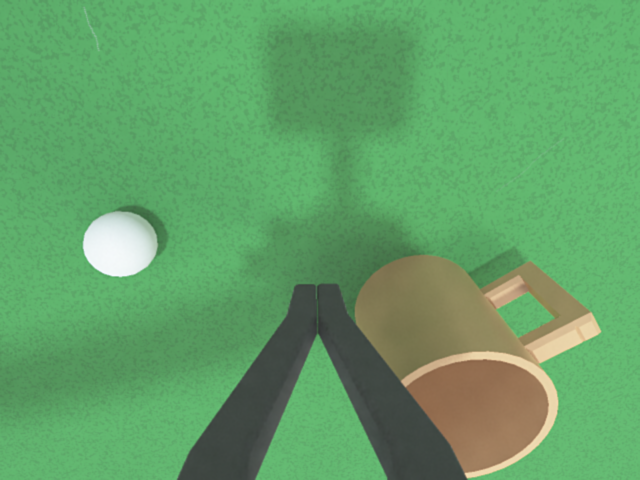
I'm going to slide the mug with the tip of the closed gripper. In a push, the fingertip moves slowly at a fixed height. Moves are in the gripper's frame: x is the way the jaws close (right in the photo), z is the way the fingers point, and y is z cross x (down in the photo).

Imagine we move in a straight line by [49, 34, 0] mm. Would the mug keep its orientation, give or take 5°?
Yes.

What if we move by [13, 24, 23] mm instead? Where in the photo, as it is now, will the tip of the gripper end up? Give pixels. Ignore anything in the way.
[343, 310]

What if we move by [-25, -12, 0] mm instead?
[250, 270]

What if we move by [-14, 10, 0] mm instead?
[283, 317]

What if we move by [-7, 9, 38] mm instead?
[303, 268]

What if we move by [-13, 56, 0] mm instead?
[291, 398]

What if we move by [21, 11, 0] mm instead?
[369, 316]

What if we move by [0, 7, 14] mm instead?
[316, 290]
